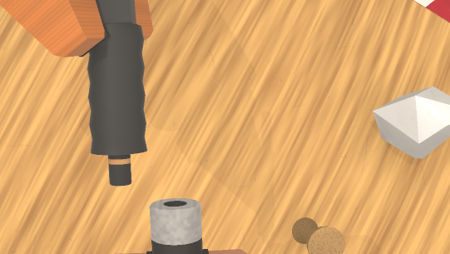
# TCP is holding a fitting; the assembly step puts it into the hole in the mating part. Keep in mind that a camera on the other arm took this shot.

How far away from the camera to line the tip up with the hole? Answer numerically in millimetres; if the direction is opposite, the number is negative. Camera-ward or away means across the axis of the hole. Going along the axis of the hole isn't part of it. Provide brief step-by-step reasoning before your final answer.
Tip at (120, 183), hole at (175, 203)
Gap along the axis ≈ 5.8 mm
Pushed straight in, it lands at (122, 213)
Its miss has a component of 7.9 px closer to the camera
Scale that way ≈ 1.28 px/mm
Offset = 7.9 / 1.28 = 6.2 mm
So: 6.2
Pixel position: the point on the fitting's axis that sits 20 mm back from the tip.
(116, 76)
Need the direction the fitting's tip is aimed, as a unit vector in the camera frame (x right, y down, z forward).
[0.03, 1.00, 0.03]
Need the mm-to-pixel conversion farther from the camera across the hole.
1.2
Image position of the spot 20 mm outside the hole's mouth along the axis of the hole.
(171, 105)
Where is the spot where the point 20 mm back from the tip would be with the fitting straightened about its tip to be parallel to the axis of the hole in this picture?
(116, 76)
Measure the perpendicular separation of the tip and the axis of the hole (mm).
12.1
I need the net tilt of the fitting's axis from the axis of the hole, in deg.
0
